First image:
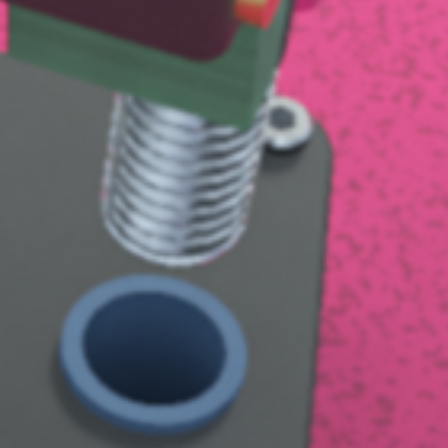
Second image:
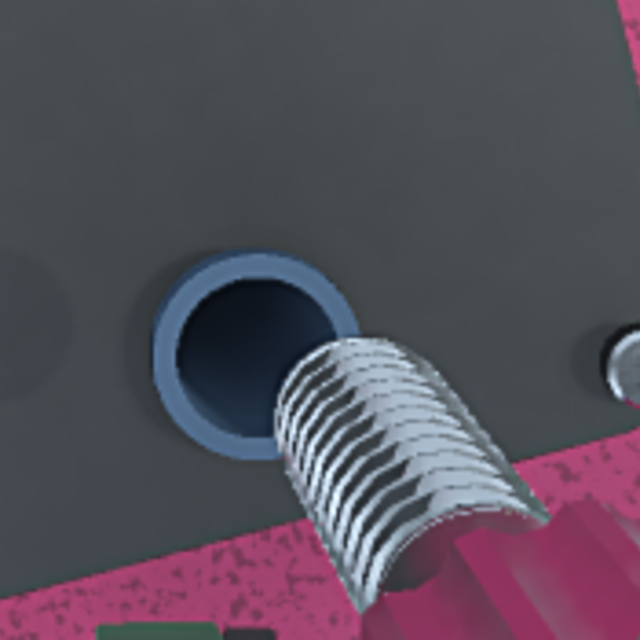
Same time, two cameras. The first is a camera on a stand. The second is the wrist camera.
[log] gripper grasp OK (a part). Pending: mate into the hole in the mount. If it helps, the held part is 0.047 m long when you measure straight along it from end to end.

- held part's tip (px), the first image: (172,212)
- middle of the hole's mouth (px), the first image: (154,347)
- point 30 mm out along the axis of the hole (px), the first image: (204,109)
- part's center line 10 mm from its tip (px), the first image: (187,132)
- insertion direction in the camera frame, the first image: [-0.03, 0.59, 0.80]
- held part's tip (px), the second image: (360,419)
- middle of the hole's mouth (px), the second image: (257,357)
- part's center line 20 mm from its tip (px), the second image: (466,586)
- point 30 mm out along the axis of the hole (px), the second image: (392,582)
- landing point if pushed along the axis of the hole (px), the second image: (304,337)
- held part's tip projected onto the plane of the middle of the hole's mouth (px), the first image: (151,312)
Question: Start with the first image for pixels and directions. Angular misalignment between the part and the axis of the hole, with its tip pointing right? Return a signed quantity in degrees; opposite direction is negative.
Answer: +1
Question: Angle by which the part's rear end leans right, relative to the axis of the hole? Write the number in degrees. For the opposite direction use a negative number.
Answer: -1
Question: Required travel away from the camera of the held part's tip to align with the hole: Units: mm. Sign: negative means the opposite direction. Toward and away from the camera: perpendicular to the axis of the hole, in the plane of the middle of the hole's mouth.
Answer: -3.7
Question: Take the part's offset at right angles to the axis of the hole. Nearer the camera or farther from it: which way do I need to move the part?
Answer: Nearer the camera.
